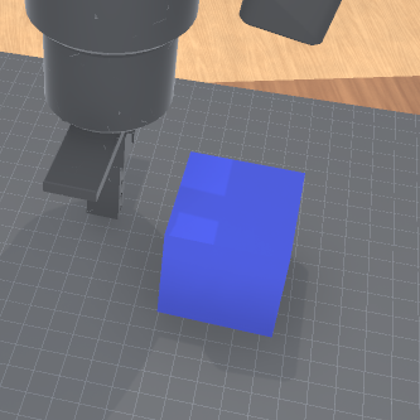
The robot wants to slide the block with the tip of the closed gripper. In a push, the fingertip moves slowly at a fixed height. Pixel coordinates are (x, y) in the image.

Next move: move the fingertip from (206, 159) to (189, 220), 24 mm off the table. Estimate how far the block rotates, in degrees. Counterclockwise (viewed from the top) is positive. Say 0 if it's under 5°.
19
